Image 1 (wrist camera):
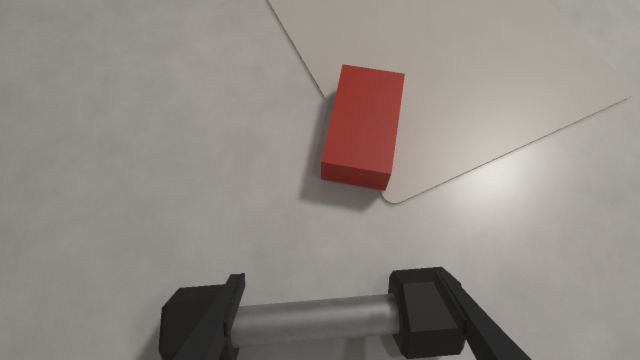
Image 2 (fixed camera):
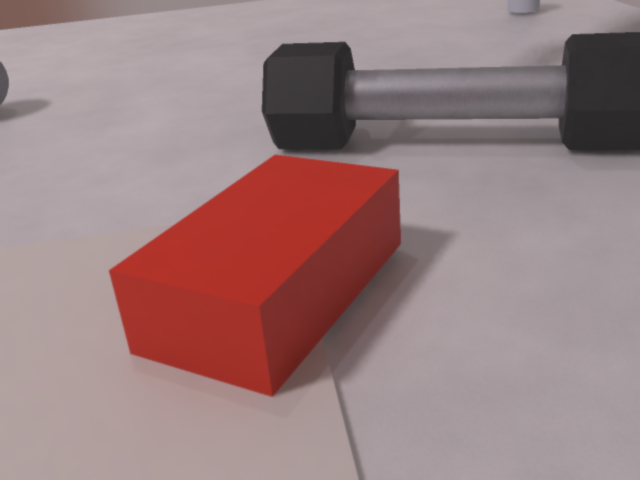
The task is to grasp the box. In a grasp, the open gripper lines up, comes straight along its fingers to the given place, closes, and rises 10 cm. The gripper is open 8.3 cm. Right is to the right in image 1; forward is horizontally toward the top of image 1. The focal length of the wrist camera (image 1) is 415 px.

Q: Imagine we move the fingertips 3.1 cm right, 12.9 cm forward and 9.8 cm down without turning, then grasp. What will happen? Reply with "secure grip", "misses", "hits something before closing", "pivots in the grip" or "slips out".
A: secure grip
